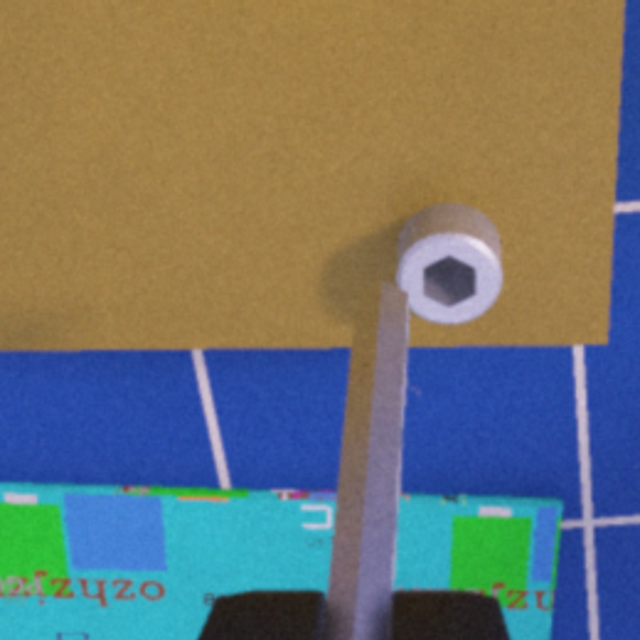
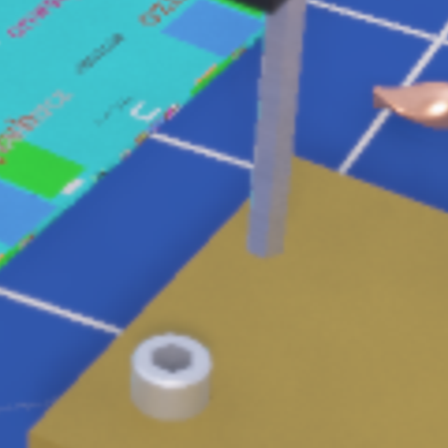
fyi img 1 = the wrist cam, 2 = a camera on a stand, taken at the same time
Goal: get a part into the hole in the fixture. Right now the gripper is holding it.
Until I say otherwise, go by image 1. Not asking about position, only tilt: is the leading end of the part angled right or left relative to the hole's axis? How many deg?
right, 1°

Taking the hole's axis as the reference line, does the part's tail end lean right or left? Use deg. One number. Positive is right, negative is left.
-1
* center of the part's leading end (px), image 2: [264, 248]
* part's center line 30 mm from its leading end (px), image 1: [363, 556]
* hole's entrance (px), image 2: [172, 358]
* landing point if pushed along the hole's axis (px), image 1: [387, 198]
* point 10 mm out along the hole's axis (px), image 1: [449, 347]

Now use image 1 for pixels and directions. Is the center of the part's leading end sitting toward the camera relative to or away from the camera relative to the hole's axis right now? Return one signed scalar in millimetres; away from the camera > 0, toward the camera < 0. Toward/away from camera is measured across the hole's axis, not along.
-8
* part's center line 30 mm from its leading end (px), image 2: [284, 22]
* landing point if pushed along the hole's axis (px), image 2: [256, 359]
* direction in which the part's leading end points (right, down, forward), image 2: [-0.01, 0.80, 0.60]

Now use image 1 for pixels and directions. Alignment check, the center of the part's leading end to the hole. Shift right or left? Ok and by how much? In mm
right, 5 mm
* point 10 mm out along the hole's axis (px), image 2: [176, 289]
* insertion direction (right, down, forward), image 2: [0.00, 0.79, 0.61]
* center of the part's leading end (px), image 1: [383, 303]
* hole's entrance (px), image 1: [449, 281]
